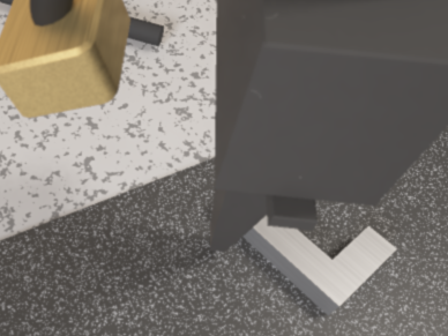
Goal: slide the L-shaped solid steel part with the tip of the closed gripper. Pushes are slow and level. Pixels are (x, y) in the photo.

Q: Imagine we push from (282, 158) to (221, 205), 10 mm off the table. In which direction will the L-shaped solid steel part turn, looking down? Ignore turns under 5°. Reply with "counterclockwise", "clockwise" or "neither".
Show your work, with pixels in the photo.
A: In the photo, it goes mostly left.
The center of mass is at (304, 249).
The push's line passes above the center of mass.
Pushing left, above the center of mass, turns it counterclockwise.
Answer: counterclockwise
